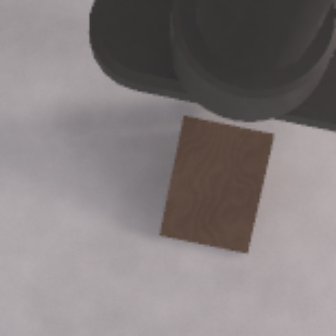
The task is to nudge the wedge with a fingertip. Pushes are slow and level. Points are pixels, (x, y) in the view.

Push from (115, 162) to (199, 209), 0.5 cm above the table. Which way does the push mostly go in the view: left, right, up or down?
right

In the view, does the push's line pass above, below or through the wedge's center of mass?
Below it

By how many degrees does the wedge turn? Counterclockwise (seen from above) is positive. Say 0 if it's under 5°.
34
